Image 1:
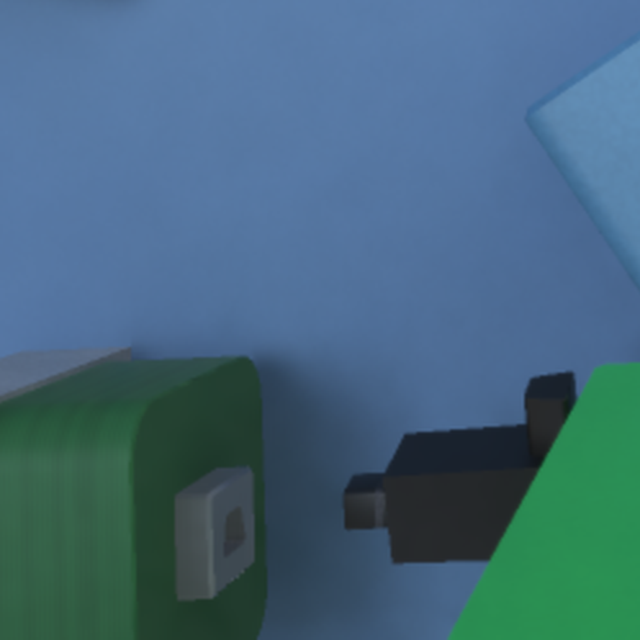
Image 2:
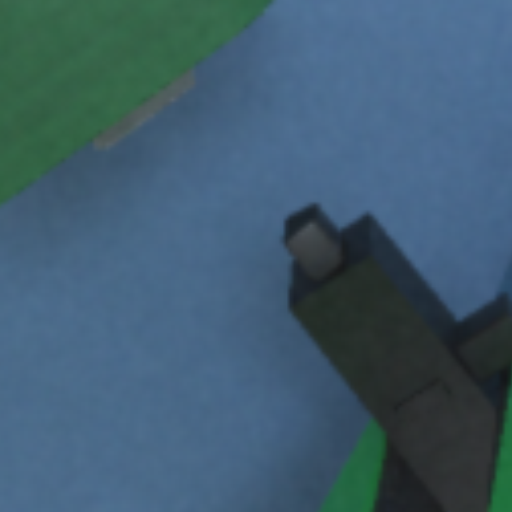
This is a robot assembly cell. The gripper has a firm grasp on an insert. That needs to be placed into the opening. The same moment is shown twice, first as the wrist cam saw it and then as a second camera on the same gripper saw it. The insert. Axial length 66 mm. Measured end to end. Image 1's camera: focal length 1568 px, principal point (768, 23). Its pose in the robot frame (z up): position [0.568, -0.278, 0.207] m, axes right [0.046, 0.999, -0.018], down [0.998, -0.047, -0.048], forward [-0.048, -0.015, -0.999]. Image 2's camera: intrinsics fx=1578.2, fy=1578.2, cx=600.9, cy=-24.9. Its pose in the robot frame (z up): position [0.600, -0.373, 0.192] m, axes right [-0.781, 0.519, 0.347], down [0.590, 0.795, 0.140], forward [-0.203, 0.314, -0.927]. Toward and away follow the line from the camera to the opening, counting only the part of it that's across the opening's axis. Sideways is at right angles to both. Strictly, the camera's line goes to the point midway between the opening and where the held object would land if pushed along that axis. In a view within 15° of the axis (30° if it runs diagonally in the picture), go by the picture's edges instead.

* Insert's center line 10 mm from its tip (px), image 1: (451, 494)
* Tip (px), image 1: (350, 499)
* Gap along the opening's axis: 15.2 mm
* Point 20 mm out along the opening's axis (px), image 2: (269, 260)
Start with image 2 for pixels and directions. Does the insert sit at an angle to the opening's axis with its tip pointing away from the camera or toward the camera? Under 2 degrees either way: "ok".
ok
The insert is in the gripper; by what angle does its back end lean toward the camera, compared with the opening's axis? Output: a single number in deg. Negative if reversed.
0
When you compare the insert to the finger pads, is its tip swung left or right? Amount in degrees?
1 degree left
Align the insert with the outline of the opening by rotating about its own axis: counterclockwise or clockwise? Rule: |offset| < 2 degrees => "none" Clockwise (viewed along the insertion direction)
Clockwise
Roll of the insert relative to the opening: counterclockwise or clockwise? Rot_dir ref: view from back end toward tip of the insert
Counterclockwise
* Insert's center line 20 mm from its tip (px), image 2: (421, 374)
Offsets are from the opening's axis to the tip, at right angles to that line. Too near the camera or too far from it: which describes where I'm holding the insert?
Too near the camera.
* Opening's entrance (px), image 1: (234, 530)
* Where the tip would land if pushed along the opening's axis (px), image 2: (200, 93)
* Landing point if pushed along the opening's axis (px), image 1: (197, 506)
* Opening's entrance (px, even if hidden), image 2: (145, 103)
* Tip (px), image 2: (299, 220)
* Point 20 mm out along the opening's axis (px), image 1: (423, 522)
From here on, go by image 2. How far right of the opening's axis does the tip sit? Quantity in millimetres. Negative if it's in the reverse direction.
+4.5
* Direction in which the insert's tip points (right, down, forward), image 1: [-1.00, 0.06, 0.01]
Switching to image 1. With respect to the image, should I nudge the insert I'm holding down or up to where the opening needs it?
down
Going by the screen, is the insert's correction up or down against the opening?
The correction is down on the screen.
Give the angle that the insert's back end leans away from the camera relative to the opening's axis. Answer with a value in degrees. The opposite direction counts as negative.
0
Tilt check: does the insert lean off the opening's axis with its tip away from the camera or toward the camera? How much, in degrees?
0 degrees
